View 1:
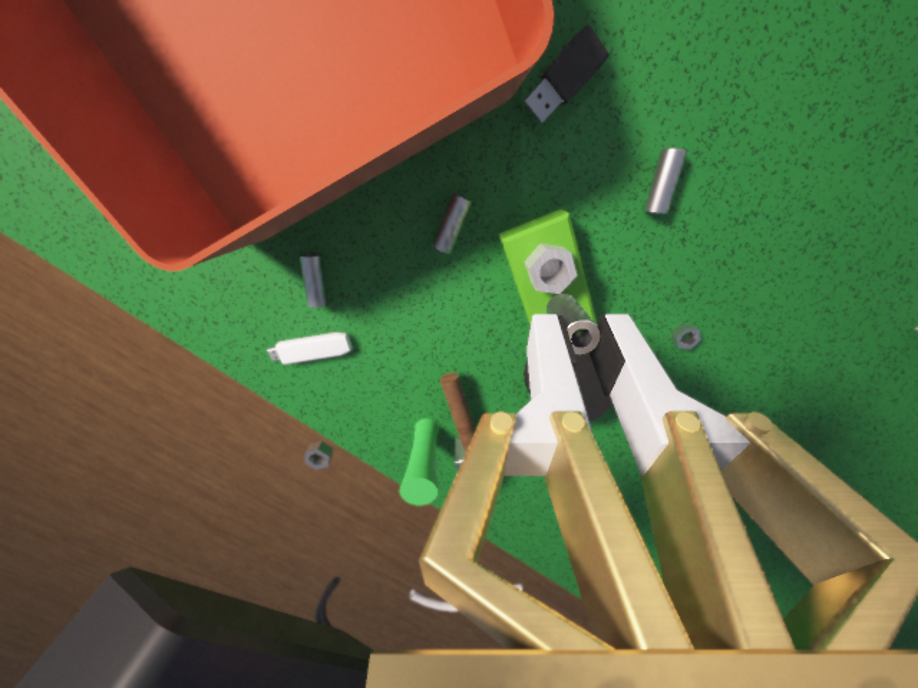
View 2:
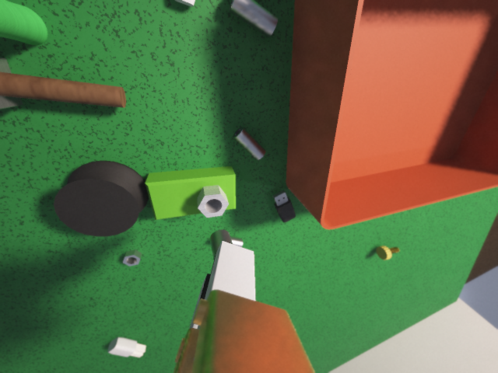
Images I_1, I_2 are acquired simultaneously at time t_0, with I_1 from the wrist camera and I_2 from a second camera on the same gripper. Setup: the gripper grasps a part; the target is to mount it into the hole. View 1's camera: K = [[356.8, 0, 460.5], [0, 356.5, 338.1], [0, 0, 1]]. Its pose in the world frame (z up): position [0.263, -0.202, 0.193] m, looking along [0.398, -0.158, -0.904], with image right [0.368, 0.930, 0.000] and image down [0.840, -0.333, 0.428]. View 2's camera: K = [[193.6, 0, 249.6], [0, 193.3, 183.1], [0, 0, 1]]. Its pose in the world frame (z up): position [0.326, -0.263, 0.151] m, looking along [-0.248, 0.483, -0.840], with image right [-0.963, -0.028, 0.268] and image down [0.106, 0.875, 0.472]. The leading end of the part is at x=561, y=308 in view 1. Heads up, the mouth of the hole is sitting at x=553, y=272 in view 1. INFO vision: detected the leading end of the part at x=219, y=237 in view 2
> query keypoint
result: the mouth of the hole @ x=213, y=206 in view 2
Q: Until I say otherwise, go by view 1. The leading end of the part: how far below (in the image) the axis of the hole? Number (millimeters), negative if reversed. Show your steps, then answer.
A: Tip at x=561, y=308, hole at x=553, y=272
Gap along the axis ≈ 39.7 mm
Pushed straight in, it lands at x=539, y=278
Its miss has a component of 6.1 px toward the bottom of the picture
Scale that way ≈ 2.13 px/mm
Offset = 6.1 / 2.13 = 2.9 mm
Answer: 2.9

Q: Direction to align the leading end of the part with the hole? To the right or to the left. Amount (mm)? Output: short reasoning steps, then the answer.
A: Tip at x=561, y=308, hole at x=553, y=272
Gap along the axis ≈ 39.7 mm
Pushed straight in, it lands at x=539, y=278
Its miss has a component of 12.7 px to the left
Scale that way ≈ 2.16 px/mm
Offset = 12.7 / 2.16 = 5.9 mm
Answer: 5.9 mm right
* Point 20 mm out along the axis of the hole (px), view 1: x=564, y=284
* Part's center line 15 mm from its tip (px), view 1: x=571, y=323
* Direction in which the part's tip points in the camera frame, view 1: [0.05, -0.40, 0.92]
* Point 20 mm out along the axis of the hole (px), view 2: x=216, y=223
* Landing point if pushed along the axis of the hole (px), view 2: x=212, y=198
